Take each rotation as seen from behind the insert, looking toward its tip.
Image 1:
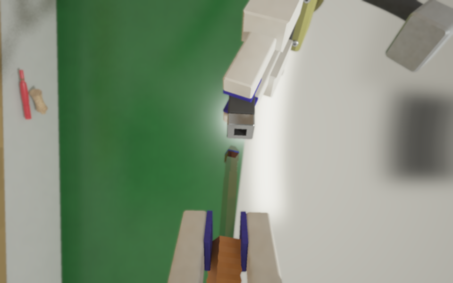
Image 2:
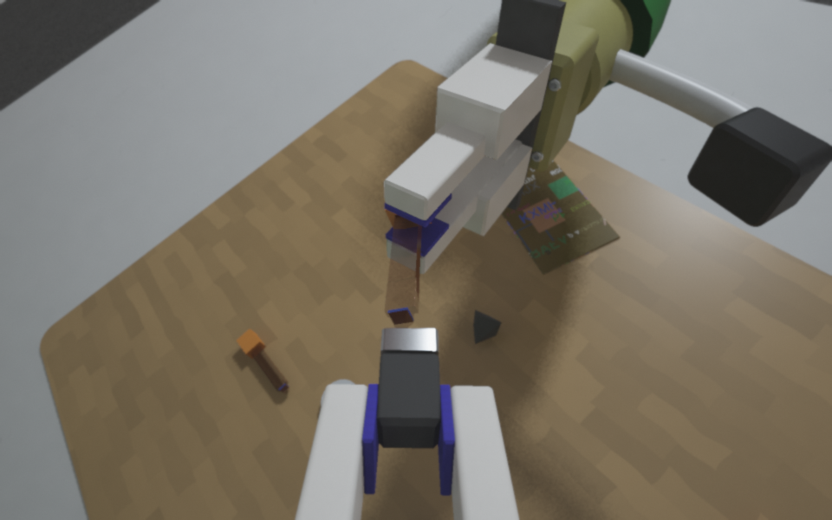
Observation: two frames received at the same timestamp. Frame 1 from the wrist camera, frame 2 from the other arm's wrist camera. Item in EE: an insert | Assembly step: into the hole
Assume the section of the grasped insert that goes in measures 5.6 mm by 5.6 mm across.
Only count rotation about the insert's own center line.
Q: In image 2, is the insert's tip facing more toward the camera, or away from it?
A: toward
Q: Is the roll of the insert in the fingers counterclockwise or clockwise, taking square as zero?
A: clockwise
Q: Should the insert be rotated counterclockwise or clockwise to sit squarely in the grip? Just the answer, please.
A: counterclockwise
